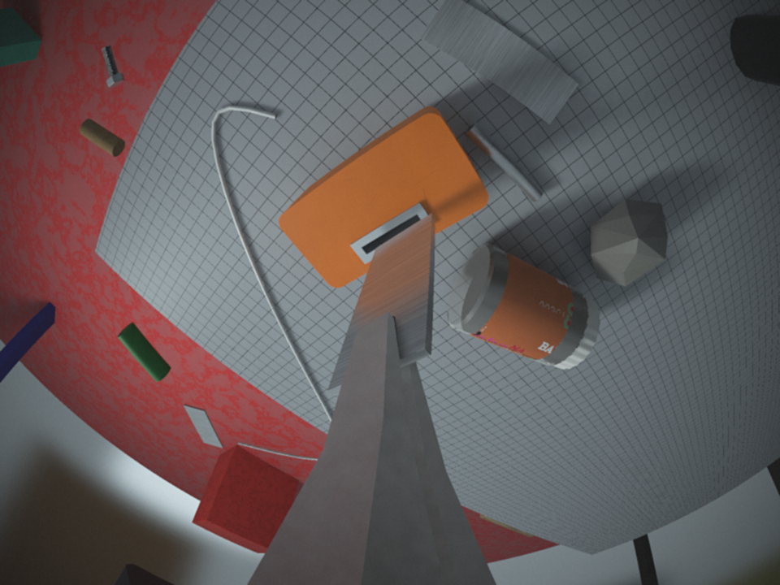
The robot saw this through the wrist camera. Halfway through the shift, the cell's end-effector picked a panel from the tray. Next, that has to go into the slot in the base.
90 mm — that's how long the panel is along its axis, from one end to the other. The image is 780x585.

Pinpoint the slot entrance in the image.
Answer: (390, 234)

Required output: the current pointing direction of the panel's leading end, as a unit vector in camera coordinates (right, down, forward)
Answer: [0.12, -0.54, 0.83]

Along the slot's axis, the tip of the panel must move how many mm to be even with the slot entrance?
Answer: 11.2 mm

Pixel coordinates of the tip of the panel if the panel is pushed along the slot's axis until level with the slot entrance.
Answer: (406, 223)

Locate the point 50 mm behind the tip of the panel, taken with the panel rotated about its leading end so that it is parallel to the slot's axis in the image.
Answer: (396, 293)

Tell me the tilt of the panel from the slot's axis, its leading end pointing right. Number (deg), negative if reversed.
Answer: 1

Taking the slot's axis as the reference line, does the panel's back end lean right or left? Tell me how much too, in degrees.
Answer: Left, 1°

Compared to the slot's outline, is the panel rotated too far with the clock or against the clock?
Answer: against

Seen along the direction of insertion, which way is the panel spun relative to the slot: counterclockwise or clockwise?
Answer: It's spun counterclockwise.

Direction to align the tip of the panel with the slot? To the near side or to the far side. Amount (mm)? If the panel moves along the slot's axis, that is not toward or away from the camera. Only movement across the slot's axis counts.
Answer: Far side, 7.5 mm
